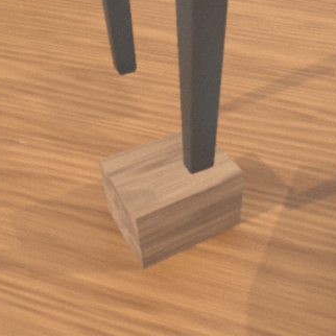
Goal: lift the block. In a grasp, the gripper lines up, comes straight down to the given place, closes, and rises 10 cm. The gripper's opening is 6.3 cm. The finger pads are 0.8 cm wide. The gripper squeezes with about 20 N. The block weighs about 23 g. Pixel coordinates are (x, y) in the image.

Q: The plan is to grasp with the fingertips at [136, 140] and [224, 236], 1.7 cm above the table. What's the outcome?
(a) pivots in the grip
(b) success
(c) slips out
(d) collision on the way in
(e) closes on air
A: b
